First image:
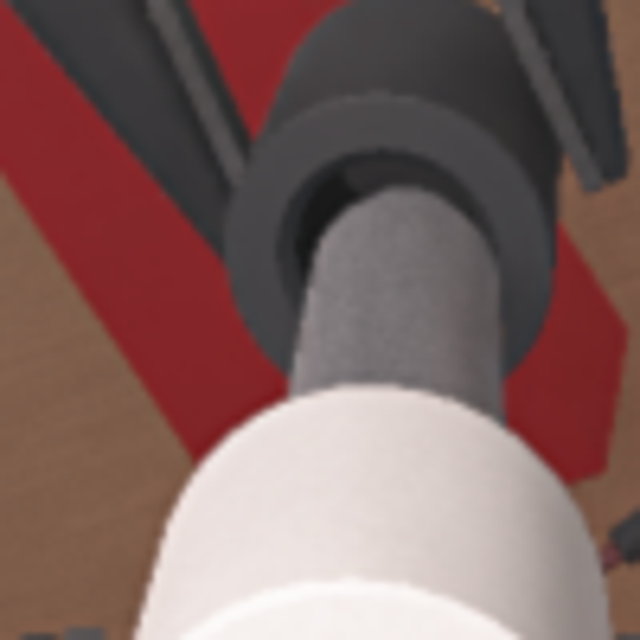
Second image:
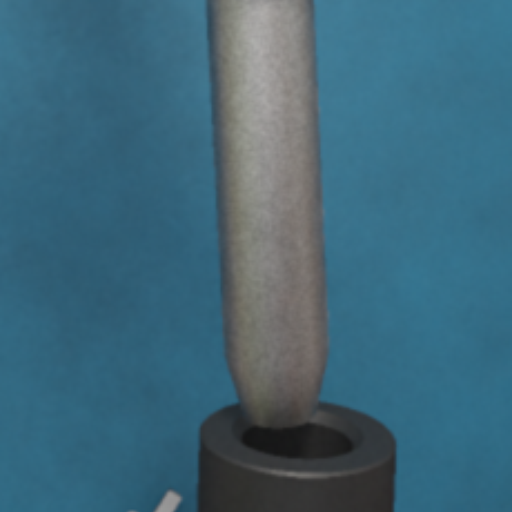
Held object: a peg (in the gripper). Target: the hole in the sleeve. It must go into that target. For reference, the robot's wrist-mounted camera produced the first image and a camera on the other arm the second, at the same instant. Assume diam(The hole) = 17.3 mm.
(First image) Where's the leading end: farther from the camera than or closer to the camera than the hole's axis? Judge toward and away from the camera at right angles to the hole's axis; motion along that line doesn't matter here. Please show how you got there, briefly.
The first image: leading end at [407, 250], hole at [387, 258]
The second image: leading end at [279, 412], hole at [297, 431]
Let g be the gap along the axis, d the offset away from the first image's camera, and s the offset to the right in the first image
s ≈ 1.6 mm
In the first image it looks -1.2 mm out along the axis: 0.39 g + 0.92 d - 0.01 s = -1.2
In the second image it looks 2.5 mm out along the axis: 0.93 g + 0.31 d + 0.19 s = 2.5
Solving: g = 3.2 mm, d = -2.7 mm
=> closer

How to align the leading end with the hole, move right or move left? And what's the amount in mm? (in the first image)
1.6 mm left

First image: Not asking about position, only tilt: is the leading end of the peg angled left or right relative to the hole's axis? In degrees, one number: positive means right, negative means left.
-3

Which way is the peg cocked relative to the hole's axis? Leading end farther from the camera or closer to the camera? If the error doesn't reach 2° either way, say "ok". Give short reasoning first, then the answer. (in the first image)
Leading end at [407, 250]
50 mm back along its center line: [388, 491]
If it were straight, that would be at [343, 539]
The difference has a component of 57.3 px closer to the camera
At about 13.89 px/mm, that's 57.3 / 13.89 = 4.1 mm
Its rear end leans asin(4.1 / 50) = 5° that way, so its leading end points farther from the camera
=> farther

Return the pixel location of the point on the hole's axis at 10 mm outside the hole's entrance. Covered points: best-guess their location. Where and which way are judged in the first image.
[375, 305]

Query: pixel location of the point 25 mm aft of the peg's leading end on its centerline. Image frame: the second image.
[271, 251]

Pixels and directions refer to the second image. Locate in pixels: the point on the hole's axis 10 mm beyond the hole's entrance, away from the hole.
[299, 367]

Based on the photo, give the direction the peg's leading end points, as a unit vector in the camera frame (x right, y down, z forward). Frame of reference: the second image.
[0.05, 1.00, 0.07]

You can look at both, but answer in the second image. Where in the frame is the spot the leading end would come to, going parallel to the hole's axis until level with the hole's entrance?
[278, 433]

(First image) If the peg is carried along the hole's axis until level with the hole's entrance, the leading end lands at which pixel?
[411, 235]

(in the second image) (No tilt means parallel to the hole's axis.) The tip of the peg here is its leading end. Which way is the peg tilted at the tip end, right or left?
Right

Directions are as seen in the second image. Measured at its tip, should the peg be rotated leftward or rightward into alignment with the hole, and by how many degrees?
Leftward, 5°
